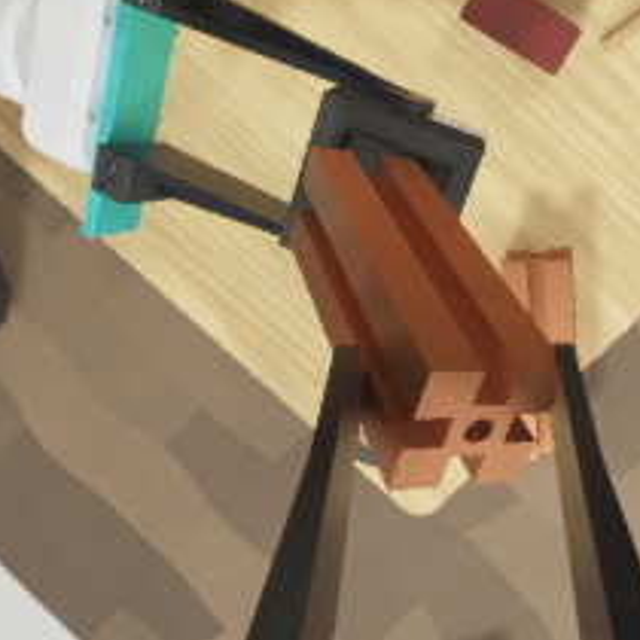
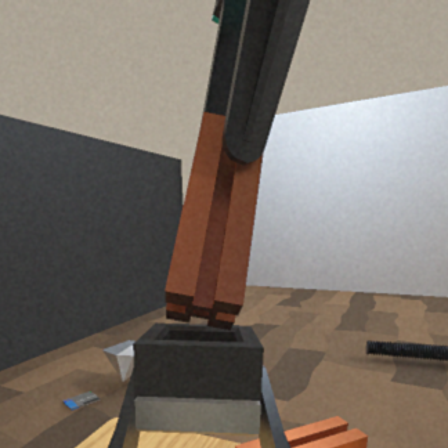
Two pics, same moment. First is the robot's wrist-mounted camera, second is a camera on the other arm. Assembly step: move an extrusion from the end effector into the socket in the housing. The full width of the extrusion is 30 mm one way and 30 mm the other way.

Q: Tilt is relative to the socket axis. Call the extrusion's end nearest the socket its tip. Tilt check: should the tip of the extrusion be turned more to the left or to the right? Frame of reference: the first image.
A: right
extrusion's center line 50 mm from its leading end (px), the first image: (409, 305)
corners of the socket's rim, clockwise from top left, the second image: (169, 326), (234, 327), (238, 341), (159, 338)
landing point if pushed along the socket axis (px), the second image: (200, 335)

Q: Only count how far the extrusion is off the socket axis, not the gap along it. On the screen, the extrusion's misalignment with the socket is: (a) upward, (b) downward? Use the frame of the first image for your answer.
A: (a) upward

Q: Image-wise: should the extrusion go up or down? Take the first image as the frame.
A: Down
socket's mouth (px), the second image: (200, 332)
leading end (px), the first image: (351, 201)
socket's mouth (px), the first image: (378, 200)

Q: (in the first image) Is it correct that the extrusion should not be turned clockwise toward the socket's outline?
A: No
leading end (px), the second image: (201, 312)
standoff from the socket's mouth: 10 mm
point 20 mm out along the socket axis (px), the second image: (201, 286)
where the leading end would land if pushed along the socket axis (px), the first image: (358, 193)
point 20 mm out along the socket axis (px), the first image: (366, 217)

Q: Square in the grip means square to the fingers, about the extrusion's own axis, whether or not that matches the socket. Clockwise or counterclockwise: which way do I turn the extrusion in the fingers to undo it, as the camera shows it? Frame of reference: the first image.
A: counterclockwise

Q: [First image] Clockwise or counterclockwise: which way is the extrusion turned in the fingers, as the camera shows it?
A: clockwise

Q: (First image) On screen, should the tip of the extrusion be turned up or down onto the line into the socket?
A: down

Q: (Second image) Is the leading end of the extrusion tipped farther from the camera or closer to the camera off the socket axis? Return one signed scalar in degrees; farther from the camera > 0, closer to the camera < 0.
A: -29
